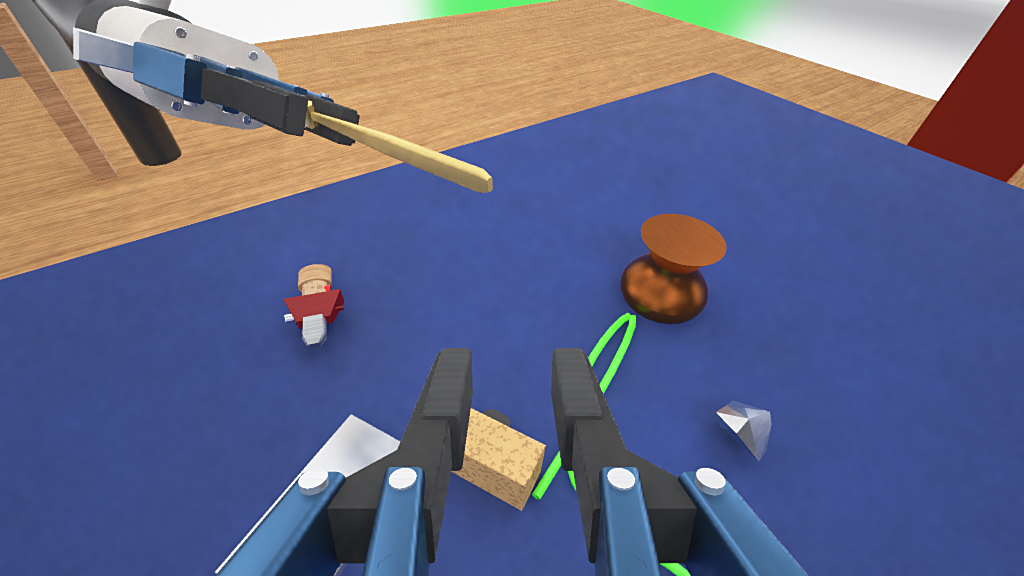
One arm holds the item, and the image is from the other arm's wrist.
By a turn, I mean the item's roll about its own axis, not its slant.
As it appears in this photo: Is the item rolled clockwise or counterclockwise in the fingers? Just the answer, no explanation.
Counterclockwise
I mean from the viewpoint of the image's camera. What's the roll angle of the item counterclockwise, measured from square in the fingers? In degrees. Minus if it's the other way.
29.5
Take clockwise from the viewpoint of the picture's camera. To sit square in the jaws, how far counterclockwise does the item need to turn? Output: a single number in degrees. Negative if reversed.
-29.5
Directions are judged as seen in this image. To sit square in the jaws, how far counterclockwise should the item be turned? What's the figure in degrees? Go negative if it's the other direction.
-29.5
